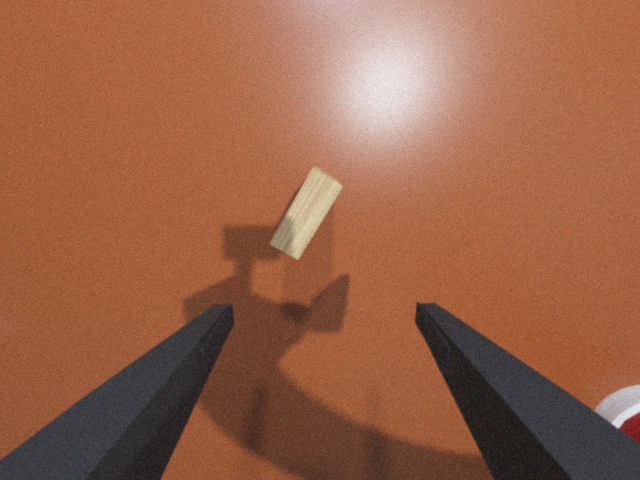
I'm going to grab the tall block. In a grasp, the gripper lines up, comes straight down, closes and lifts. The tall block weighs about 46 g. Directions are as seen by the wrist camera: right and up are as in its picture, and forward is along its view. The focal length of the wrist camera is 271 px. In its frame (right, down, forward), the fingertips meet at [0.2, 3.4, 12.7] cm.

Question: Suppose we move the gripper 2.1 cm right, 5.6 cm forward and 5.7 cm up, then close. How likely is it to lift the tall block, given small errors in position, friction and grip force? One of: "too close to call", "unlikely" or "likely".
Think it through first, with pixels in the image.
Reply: Open fingertips: [291, 206] and [418, 204]
Their height above the table: 5.0 cm
Way in: a finger hits the tall block at [285, 223].
Answer: unlikely

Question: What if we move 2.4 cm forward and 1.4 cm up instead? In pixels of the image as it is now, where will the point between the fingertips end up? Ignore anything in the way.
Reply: [323, 275]

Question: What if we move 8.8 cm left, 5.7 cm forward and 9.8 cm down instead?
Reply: [192, 435]

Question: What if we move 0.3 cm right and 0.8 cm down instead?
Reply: [330, 329]

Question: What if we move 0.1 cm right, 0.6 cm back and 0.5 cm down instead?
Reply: [327, 328]

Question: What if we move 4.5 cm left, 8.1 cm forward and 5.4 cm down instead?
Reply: [263, 355]

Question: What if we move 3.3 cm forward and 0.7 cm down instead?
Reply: [323, 308]

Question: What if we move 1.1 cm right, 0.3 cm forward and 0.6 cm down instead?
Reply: [347, 323]

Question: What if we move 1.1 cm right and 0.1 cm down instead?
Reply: [347, 314]
